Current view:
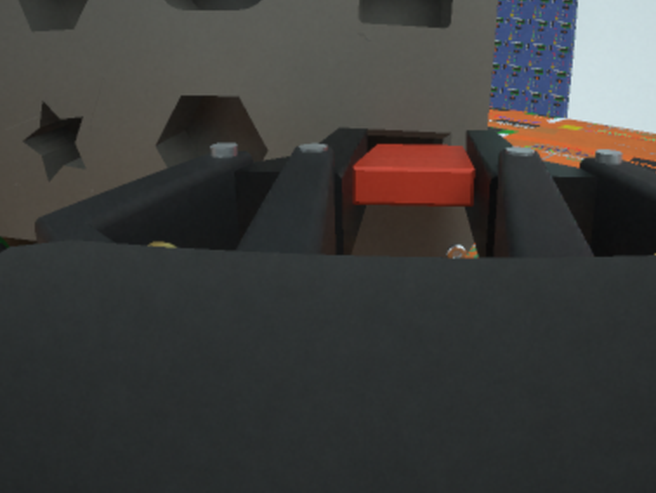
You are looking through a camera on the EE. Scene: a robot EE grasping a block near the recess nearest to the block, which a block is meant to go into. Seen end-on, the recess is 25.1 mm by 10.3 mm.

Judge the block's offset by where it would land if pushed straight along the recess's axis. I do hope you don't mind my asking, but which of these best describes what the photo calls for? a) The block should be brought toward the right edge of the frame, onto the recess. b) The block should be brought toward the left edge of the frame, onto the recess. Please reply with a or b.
b
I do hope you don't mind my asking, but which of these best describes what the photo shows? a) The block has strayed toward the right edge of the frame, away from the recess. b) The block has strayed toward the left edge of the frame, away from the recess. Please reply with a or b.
a
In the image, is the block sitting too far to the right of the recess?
Yes
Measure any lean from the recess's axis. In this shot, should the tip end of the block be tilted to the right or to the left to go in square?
It should be tilted to the left.
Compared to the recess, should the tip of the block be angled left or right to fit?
Left.
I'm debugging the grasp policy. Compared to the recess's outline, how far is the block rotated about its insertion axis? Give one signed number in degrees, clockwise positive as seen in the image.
-3°
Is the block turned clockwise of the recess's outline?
No.
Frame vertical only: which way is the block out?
Toward the top
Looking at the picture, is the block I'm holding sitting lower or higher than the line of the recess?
higher
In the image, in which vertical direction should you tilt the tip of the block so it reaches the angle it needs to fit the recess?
Up
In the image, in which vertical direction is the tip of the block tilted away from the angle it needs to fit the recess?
Down
